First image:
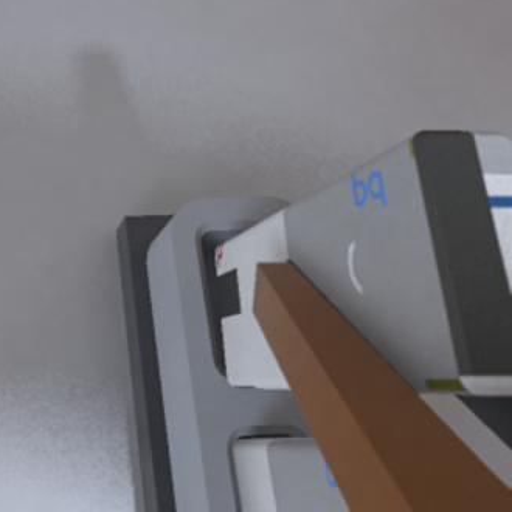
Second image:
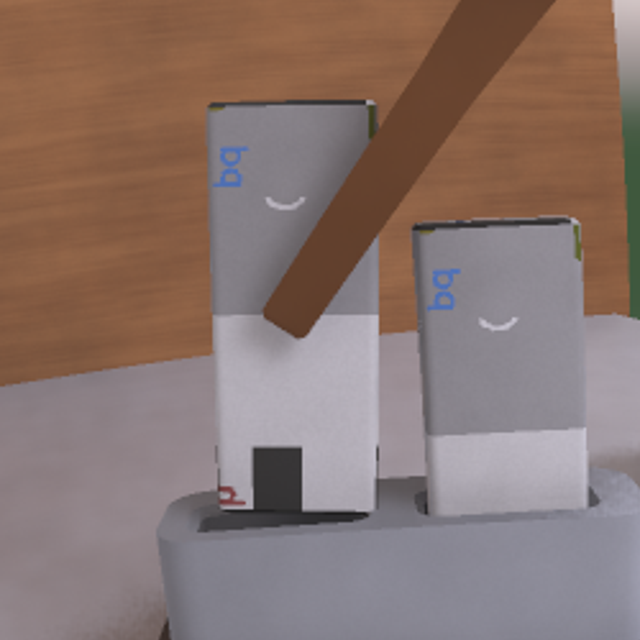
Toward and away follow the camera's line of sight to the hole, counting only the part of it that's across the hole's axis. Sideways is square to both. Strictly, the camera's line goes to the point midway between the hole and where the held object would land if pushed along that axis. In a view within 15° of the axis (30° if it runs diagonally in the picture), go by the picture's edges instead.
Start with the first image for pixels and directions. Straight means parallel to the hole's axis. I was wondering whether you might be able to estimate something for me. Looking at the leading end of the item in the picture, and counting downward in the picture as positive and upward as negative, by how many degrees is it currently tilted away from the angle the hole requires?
-4°
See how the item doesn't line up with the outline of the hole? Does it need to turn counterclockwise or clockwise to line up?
counterclockwise
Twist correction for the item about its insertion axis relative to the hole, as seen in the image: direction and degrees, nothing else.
counterclockwise 2°
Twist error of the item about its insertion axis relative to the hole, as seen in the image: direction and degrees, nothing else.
clockwise 2°
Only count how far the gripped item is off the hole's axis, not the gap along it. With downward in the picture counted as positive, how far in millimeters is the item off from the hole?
+4.1 mm
